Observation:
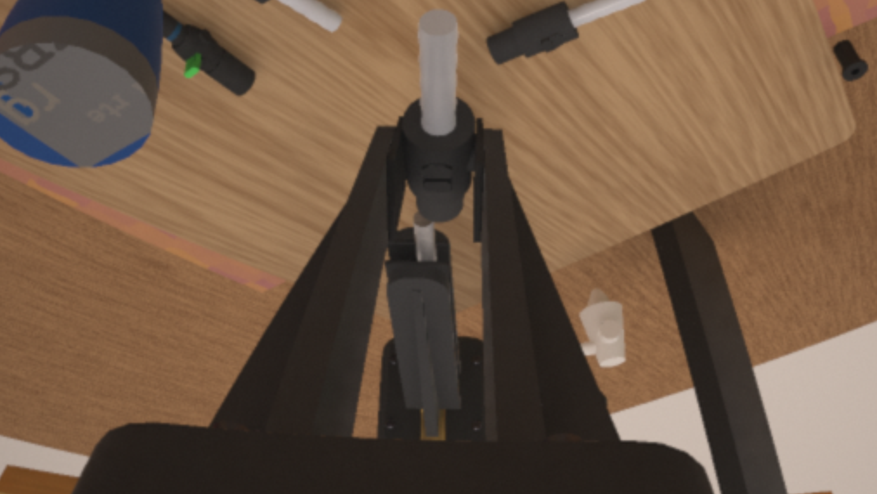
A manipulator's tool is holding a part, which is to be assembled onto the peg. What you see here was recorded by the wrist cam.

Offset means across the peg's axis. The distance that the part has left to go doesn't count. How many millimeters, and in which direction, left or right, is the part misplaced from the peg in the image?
5 mm, right

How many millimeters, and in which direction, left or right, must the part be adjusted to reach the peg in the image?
5 mm, left
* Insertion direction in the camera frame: [-0.07, 0.56, 0.83]
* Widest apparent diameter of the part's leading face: 48 px
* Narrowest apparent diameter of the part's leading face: 41 px
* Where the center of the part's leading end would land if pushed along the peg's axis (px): (440, 217)

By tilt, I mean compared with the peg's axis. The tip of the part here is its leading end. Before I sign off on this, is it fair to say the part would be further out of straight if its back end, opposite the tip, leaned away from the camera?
No
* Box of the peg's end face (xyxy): [413, 210, 433, 227]

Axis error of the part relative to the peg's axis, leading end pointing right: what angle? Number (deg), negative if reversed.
-1
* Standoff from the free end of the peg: 8 mm
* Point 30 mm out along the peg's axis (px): (418, 155)
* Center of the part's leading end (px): (439, 202)
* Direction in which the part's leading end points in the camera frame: [-0.09, 0.48, 0.87]
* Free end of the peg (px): (423, 218)
